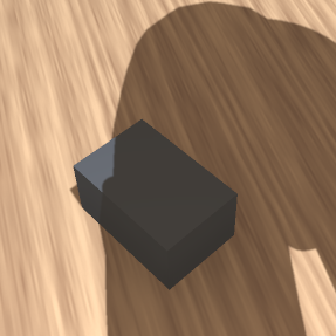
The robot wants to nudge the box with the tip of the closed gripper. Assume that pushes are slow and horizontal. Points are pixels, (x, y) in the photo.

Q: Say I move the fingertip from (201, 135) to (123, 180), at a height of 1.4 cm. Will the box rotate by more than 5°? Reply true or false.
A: true
